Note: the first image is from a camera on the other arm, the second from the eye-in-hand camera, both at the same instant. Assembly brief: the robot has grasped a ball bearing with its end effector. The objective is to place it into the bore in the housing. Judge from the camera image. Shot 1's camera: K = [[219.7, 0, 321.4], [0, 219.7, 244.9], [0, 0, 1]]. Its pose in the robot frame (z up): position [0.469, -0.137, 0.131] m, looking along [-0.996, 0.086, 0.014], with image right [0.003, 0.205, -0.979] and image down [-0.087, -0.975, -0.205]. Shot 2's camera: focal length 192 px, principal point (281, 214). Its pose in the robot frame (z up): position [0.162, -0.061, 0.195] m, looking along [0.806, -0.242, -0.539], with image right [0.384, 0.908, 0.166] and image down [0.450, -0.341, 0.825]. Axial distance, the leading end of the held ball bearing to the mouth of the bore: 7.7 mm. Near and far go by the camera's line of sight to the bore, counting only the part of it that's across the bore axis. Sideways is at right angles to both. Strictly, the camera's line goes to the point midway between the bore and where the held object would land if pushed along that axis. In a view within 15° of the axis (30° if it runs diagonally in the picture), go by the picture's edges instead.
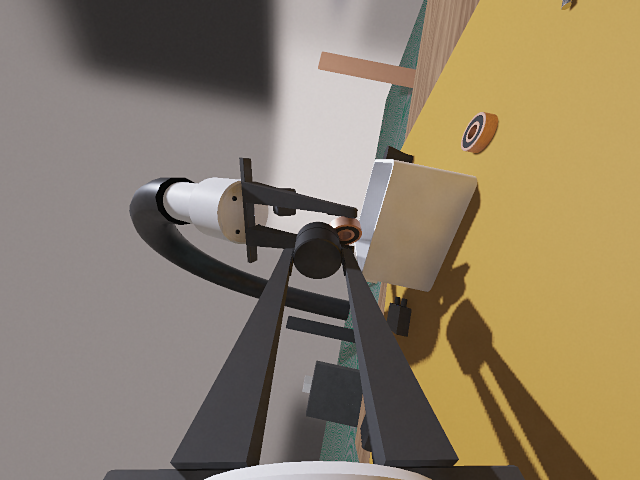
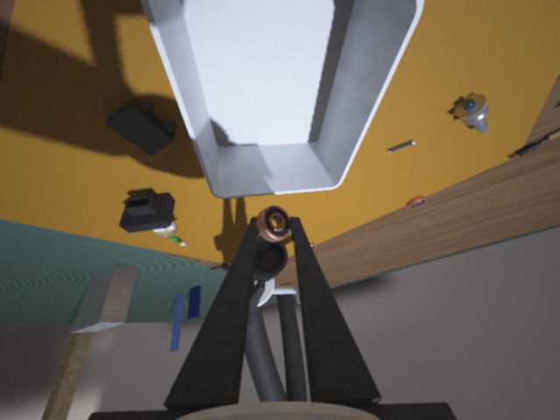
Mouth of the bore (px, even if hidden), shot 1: (317, 241)
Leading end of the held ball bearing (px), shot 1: (345, 235)
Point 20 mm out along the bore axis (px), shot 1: (317, 229)
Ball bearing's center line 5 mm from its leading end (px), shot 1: (344, 230)
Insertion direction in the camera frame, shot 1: [0.01, 0.51, -0.86]
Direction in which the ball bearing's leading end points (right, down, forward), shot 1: [0.06, 0.81, -0.59]
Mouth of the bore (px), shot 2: (267, 254)
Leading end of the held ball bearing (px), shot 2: (271, 225)
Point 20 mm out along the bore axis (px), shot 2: (271, 246)
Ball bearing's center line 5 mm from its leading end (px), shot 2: (274, 223)
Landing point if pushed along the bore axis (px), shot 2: (269, 228)
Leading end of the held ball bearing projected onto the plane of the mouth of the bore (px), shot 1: (346, 240)
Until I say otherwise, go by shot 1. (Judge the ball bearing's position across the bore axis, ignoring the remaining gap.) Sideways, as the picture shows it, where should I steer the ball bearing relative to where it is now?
Further left
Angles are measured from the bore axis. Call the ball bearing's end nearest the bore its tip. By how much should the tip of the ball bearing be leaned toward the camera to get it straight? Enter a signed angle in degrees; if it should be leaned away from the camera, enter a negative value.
24°
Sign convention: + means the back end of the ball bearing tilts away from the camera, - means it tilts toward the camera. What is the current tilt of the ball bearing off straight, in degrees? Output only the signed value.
-24
